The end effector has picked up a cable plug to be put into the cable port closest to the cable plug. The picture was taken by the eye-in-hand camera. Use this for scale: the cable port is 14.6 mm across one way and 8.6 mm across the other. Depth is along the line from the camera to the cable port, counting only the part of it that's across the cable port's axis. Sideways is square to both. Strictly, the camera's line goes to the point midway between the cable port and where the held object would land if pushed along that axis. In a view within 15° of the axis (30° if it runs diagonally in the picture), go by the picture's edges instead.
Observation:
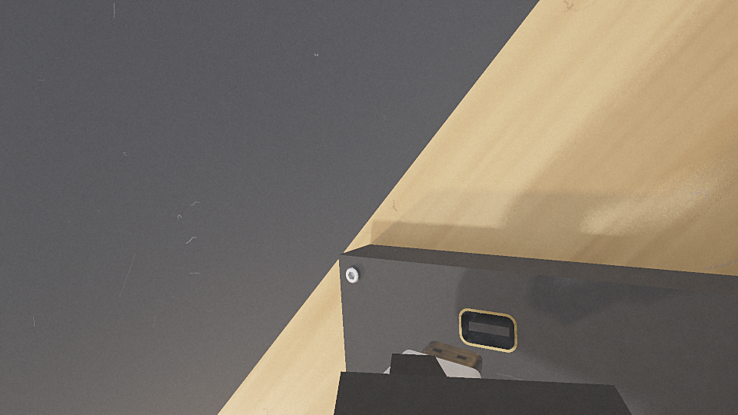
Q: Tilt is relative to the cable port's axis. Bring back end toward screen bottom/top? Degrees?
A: Toward screen top, 8°

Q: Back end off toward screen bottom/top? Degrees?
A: Toward screen bottom, 8°

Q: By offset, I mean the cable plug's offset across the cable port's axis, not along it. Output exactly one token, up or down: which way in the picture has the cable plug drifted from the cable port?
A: down

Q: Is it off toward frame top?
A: No

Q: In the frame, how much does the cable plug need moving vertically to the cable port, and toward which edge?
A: 1.3 mm, toward the top edge

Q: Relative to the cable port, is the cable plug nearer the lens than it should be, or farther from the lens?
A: Farther

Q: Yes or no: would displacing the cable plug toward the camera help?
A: Yes

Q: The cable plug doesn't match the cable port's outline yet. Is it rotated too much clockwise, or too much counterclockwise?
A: It's rotated too much clockwise.

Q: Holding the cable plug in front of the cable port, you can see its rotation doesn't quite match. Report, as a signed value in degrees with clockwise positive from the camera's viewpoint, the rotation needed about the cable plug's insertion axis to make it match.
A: -9 degrees

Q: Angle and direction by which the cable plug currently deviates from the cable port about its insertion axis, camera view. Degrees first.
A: 9° clockwise
